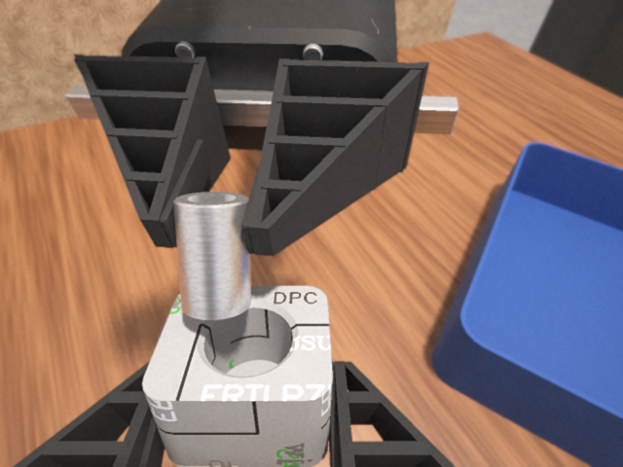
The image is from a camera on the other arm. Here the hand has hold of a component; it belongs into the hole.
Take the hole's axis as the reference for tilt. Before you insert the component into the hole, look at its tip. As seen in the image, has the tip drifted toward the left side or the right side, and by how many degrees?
The left side, 5.4 degrees
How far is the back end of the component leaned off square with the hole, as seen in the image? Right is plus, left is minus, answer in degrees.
5.4°
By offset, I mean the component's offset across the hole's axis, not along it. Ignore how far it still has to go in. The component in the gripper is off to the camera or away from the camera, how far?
Away from the camera, 7 mm.
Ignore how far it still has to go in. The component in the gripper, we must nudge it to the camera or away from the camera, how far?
To the camera, 7 mm.
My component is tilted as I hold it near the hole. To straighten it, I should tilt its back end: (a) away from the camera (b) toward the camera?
b
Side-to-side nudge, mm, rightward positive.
6 mm
